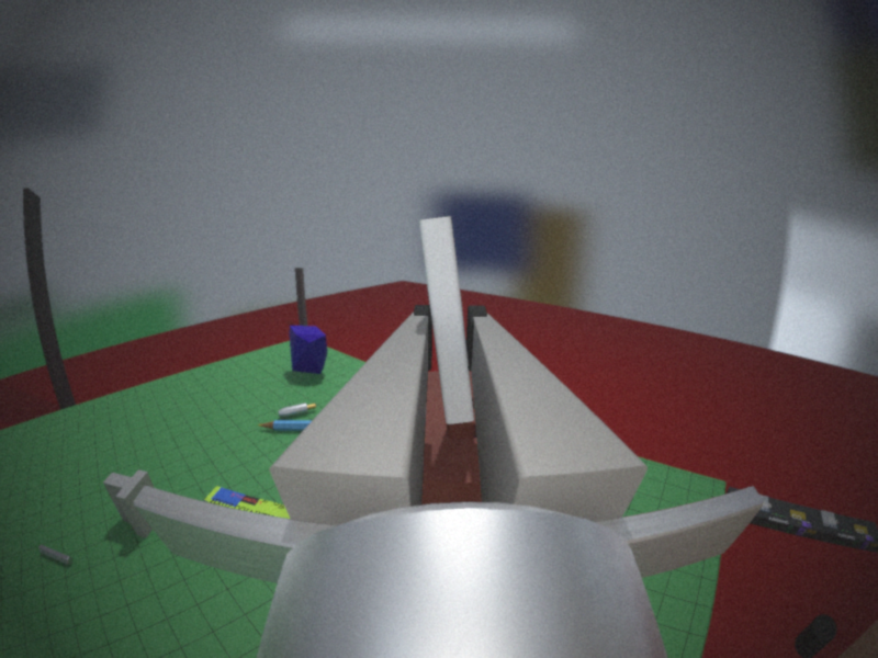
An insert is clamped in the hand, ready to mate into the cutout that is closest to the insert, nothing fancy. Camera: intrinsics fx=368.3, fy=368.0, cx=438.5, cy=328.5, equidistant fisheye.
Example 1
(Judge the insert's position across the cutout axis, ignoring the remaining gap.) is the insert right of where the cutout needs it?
no
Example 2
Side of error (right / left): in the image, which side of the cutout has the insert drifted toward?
Left
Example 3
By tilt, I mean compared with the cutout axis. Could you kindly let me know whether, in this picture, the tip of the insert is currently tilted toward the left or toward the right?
The tip is tilted toward the right.
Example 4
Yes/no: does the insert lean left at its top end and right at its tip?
yes
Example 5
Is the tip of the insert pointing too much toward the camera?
Yes
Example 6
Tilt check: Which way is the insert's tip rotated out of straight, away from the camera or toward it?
The tip is rotated 3° toward the camera.
